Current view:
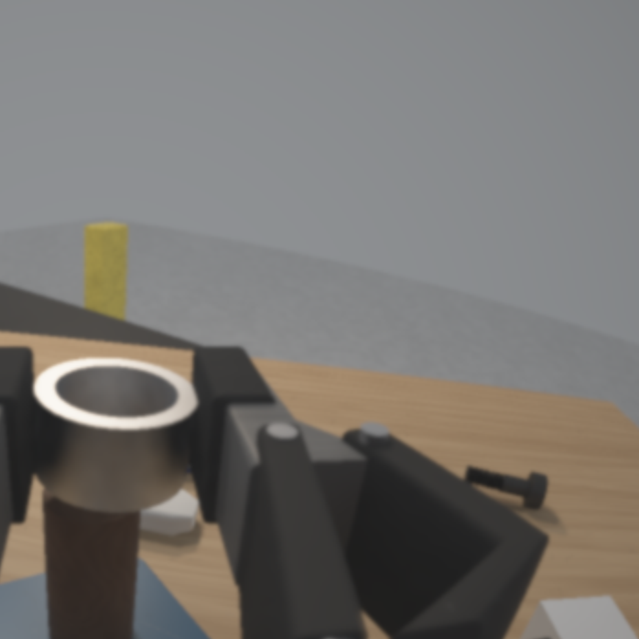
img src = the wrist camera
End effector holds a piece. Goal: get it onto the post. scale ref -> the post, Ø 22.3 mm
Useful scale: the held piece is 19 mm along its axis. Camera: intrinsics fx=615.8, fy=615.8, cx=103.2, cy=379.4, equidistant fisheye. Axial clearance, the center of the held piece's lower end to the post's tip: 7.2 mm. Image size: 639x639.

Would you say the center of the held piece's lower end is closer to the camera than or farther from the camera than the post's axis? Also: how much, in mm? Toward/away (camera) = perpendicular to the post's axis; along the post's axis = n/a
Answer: closer, 0.7 mm
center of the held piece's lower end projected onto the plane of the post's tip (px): (109, 495)
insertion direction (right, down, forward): [-0.02, 0.92, 0.39]
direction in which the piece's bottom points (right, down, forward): [-0.07, 0.91, 0.40]
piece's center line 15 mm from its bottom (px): (115, 405)
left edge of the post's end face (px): (42, 492)
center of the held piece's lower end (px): (109, 468)
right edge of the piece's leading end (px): (185, 472)
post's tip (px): (92, 493)
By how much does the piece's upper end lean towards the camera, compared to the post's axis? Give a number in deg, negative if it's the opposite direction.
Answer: 1
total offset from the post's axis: 3.9 mm
